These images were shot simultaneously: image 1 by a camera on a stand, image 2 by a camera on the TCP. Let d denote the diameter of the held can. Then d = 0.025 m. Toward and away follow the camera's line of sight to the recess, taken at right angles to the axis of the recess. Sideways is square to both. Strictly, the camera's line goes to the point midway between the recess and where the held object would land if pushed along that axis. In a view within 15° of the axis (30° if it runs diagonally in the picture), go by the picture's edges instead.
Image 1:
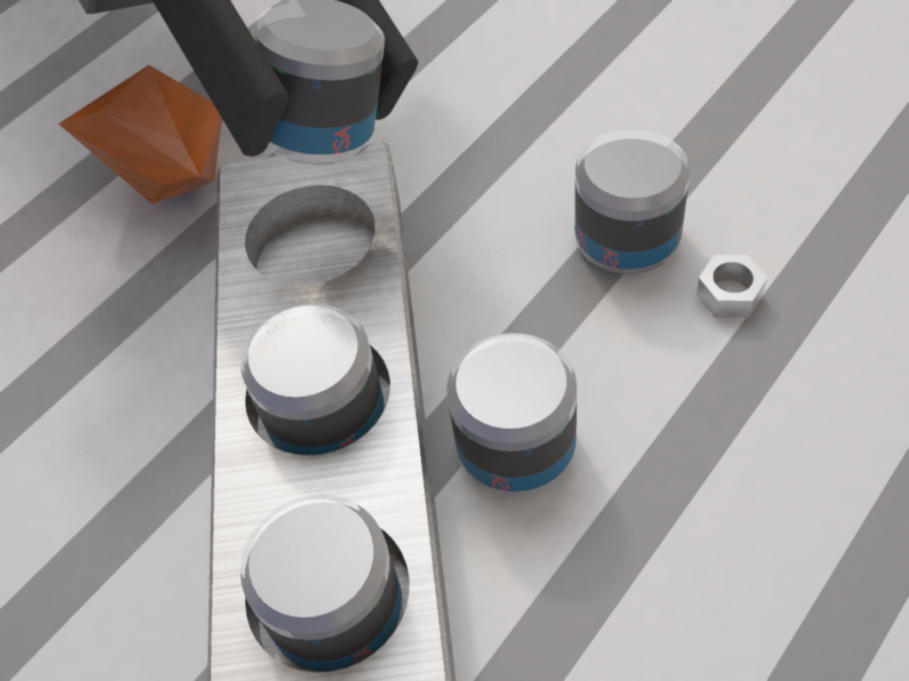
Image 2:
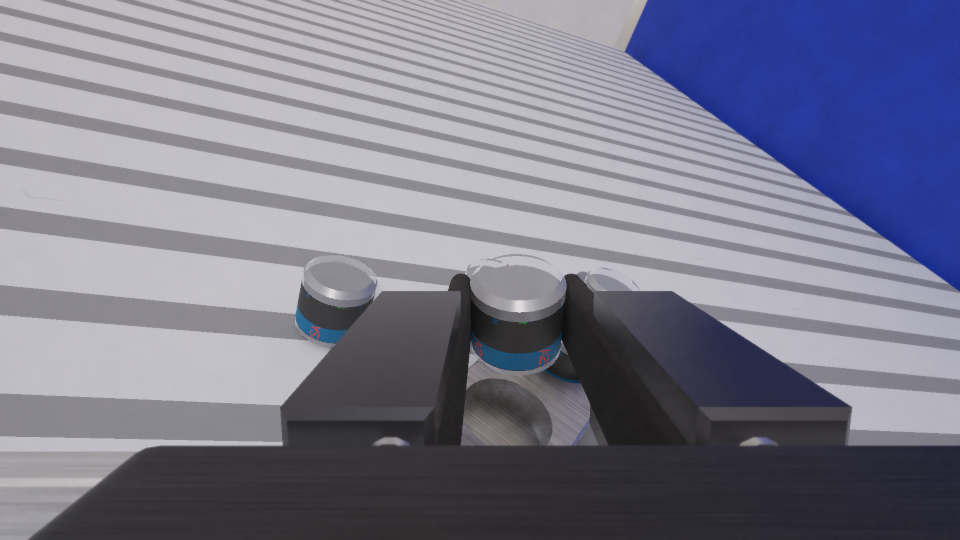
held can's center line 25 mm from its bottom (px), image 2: [518, 277]
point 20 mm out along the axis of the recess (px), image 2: [530, 369]
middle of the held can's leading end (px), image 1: [312, 136]
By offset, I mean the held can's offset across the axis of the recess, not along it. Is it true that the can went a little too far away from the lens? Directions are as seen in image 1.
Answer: Yes
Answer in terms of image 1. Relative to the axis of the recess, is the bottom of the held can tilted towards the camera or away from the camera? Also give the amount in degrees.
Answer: towards, 8 degrees
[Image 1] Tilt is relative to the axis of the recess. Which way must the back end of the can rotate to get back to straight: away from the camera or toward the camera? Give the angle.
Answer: Toward the camera, 8°
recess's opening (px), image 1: [309, 233]
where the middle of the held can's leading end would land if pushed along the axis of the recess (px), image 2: [487, 408]
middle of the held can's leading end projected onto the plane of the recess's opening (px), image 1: [334, 218]
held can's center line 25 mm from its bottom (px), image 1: [320, 24]
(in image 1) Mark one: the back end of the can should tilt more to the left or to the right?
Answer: left
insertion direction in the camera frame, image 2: [-0.31, 0.80, 0.52]
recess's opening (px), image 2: [507, 414]
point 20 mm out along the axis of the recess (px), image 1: [290, 170]
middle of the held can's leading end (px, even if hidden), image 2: [515, 349]
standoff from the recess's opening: 25.6 mm
